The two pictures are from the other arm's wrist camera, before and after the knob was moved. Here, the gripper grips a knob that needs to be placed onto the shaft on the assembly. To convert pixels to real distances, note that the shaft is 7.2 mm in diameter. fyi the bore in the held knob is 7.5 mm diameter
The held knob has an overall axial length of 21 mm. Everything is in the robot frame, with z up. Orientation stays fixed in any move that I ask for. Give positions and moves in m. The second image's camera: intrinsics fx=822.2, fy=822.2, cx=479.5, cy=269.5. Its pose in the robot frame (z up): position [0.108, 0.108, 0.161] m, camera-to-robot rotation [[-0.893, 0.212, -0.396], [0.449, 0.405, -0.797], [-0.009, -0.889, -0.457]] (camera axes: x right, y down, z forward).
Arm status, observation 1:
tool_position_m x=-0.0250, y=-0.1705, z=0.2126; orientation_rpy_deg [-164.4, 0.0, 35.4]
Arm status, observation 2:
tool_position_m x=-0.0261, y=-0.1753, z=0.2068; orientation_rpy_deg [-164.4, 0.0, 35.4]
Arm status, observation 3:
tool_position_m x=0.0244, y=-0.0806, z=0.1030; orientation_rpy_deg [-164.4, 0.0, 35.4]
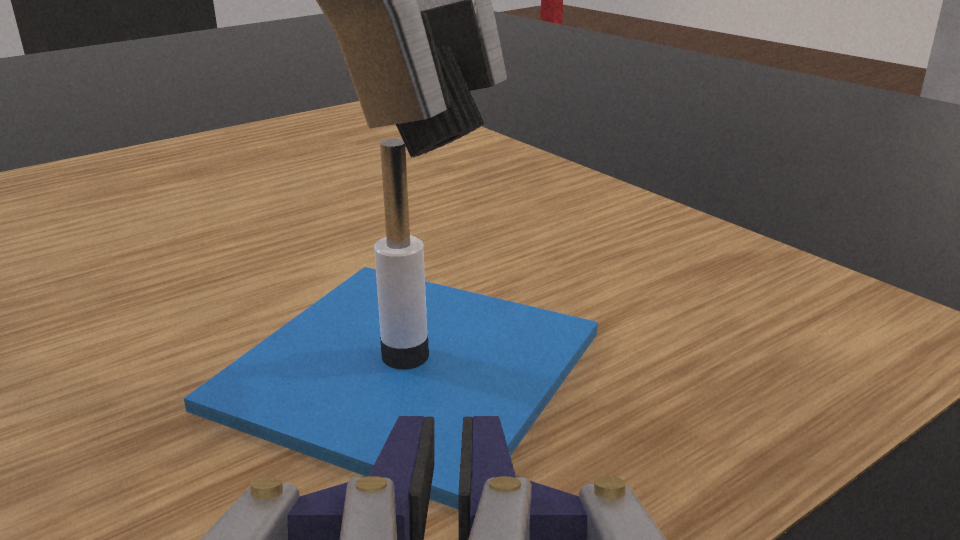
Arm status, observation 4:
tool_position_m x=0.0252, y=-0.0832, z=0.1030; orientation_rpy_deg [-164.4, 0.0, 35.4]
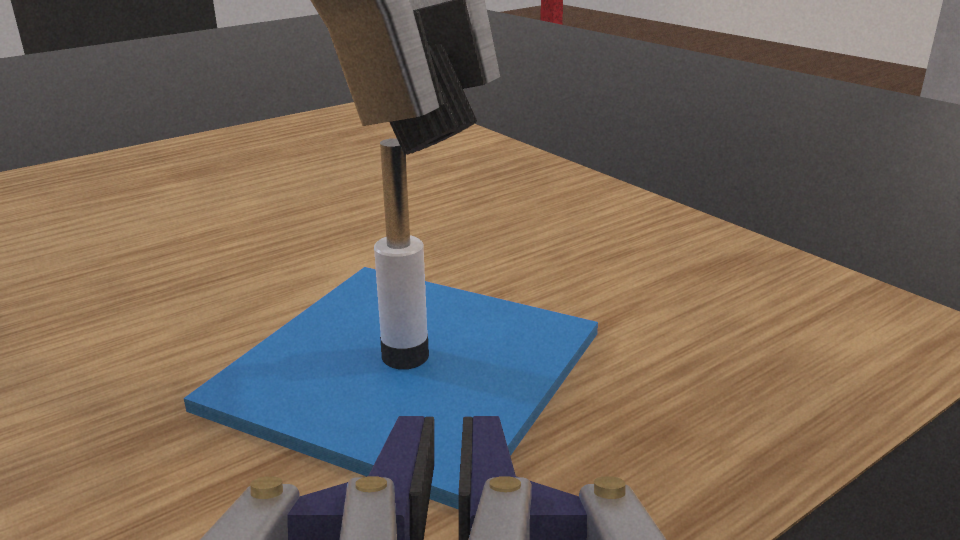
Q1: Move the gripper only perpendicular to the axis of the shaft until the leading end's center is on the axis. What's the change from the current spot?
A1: x=0.0042, y=-0.0247, z=0.0000

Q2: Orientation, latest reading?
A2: [-164.4, 0.0, 35.4]

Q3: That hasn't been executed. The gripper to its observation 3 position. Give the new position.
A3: x=0.0244, y=-0.0806, z=0.1030
